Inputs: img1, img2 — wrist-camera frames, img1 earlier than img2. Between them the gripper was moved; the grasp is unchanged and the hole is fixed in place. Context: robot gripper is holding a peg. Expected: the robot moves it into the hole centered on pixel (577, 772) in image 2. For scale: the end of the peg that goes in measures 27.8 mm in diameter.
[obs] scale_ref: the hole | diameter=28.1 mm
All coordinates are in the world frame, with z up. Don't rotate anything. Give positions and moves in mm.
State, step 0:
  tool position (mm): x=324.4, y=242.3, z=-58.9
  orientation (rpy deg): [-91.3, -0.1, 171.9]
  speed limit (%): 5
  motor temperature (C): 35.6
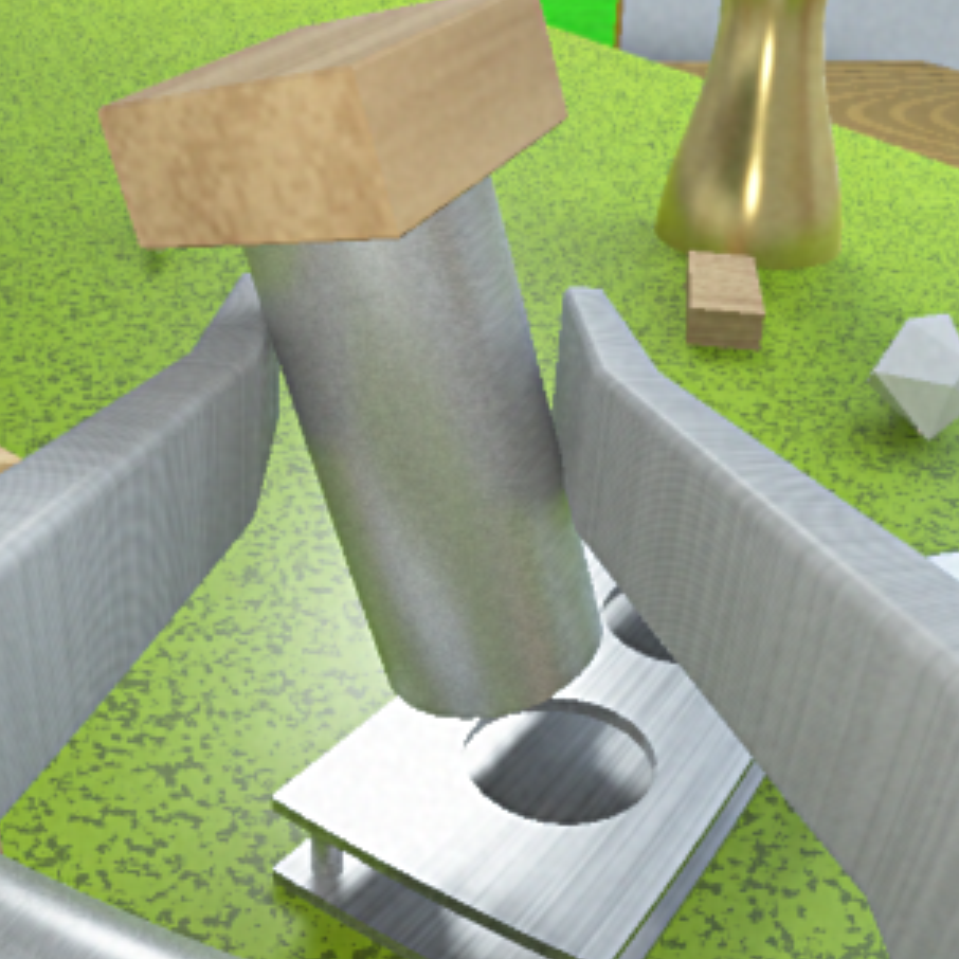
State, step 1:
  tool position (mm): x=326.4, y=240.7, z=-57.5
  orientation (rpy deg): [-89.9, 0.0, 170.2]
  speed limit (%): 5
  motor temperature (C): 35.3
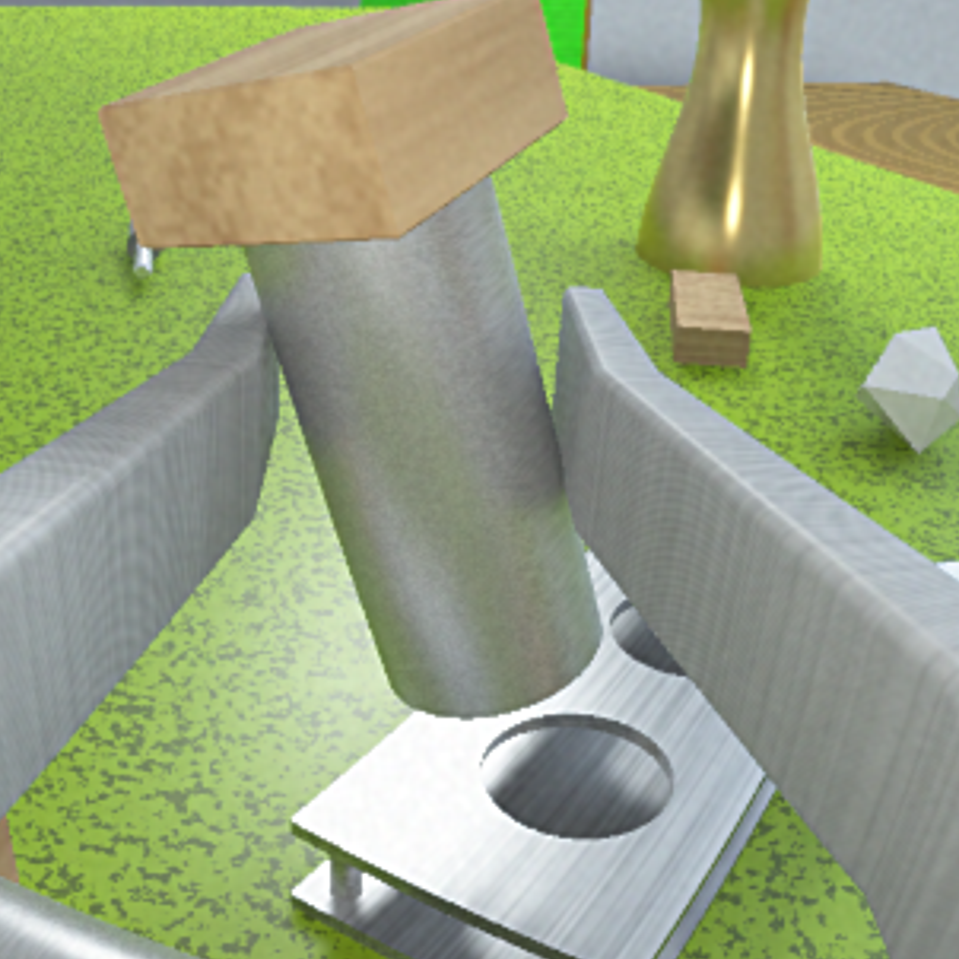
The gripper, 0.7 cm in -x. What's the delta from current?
x=-7.0, y=0.0, z=0.0

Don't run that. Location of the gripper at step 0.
x=324.4, y=242.3, z=-58.9

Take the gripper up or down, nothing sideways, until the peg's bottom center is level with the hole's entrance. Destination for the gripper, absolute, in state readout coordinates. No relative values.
x=326.4, y=240.7, z=-85.6
